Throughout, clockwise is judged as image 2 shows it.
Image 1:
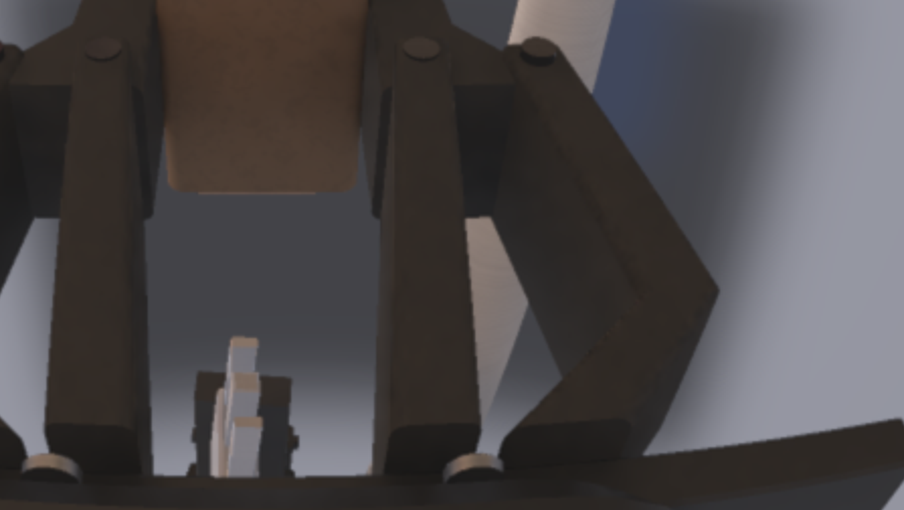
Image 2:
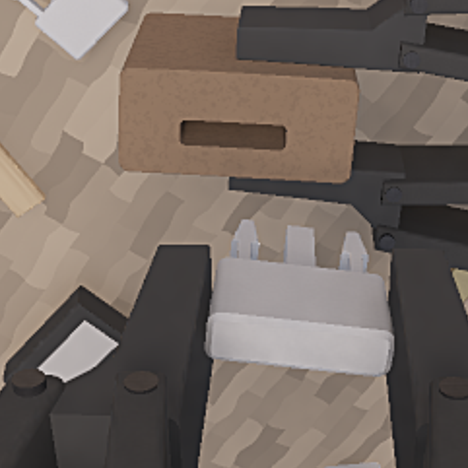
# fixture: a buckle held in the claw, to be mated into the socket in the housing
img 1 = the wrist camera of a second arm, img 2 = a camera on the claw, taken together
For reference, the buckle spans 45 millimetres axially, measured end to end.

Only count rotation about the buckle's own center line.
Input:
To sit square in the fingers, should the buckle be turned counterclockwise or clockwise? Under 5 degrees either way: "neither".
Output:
Counterclockwise
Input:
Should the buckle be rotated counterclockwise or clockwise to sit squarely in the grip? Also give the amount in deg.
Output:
Counterclockwise, 6 degrees
